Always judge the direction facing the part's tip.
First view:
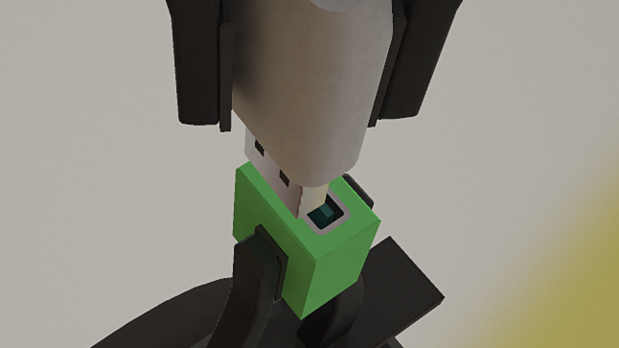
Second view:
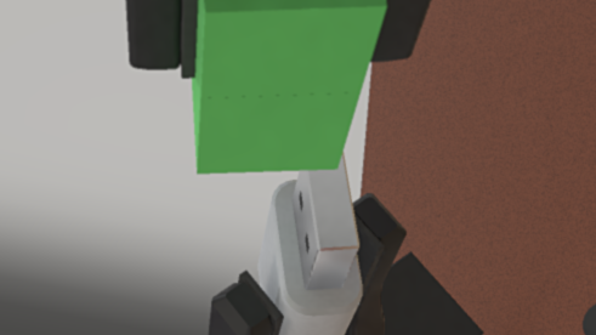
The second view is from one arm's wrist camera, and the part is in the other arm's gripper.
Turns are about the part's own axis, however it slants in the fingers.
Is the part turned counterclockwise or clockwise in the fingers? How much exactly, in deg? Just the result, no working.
Clockwise, 31 degrees

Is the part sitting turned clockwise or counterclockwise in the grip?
Clockwise
